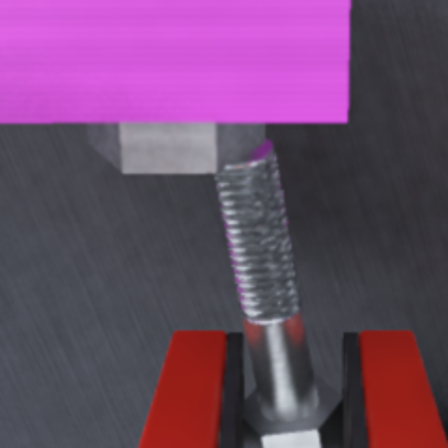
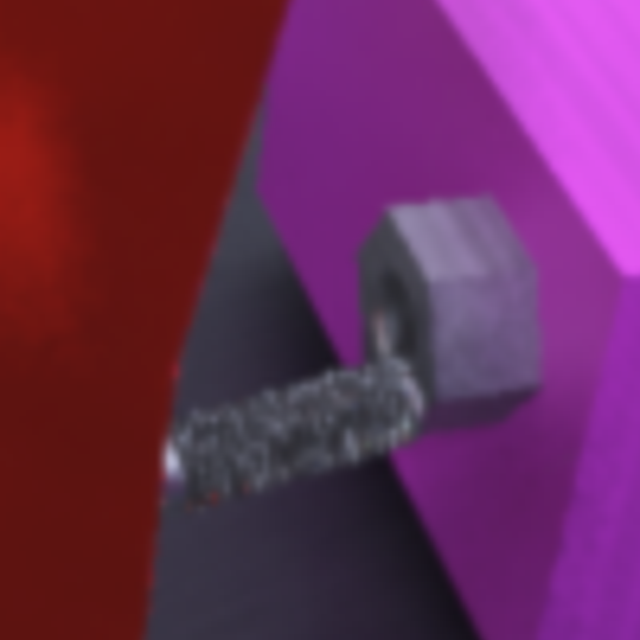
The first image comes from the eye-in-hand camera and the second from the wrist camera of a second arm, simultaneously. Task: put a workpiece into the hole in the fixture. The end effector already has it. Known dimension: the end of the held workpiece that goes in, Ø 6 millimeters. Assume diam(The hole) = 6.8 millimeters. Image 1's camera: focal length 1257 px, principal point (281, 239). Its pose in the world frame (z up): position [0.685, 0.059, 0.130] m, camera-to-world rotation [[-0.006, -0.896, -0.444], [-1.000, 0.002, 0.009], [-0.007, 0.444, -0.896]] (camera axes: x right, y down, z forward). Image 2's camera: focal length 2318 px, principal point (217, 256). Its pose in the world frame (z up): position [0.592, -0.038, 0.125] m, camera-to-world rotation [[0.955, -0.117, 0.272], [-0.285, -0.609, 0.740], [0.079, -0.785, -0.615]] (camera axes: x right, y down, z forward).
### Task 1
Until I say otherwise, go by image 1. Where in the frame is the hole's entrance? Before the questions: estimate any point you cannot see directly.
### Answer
(176, 142)
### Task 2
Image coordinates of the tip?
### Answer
(242, 150)
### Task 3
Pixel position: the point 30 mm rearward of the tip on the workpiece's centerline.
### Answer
(292, 418)
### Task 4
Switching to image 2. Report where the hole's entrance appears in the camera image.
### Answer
(394, 323)
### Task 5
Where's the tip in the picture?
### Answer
(402, 399)
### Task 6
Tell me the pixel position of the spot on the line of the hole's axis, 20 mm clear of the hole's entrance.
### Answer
(100, 363)
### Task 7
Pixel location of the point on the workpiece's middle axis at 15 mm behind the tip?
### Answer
(190, 464)
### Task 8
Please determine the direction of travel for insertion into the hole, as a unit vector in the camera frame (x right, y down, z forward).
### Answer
[0.96, -0.12, 0.27]
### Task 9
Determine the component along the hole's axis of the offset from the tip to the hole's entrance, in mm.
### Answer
1.3 mm
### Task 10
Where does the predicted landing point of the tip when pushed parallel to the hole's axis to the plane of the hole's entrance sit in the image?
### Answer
(421, 396)
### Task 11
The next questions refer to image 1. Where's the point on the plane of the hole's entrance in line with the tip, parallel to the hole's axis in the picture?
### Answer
(241, 136)
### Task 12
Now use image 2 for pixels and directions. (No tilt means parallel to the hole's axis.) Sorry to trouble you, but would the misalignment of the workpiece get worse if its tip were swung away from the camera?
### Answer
Yes
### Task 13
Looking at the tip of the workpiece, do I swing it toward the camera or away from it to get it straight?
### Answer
Toward
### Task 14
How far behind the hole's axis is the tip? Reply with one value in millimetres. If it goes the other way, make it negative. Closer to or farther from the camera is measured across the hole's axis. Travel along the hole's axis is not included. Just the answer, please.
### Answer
-3.1
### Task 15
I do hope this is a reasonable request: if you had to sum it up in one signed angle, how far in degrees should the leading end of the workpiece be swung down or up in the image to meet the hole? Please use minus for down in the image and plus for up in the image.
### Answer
-8°
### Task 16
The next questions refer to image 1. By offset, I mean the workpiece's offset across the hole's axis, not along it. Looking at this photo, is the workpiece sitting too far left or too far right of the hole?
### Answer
It's sitting too far right.
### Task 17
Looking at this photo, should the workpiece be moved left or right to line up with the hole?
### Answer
It should be moved left.
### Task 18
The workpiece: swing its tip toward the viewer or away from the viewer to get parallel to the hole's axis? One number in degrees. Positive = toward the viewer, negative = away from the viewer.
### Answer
-3
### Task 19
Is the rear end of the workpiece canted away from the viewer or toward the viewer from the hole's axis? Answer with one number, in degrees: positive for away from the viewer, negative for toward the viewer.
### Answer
3
